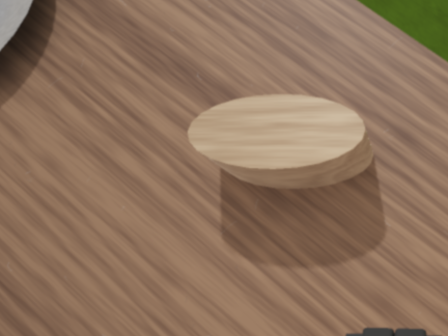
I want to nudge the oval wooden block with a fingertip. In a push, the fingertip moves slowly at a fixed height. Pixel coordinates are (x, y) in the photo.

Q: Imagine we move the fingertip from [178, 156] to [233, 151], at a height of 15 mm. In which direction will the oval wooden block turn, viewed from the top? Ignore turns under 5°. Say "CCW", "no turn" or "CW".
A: no turn

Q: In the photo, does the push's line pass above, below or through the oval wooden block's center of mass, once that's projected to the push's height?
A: Through it

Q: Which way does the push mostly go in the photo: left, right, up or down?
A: right
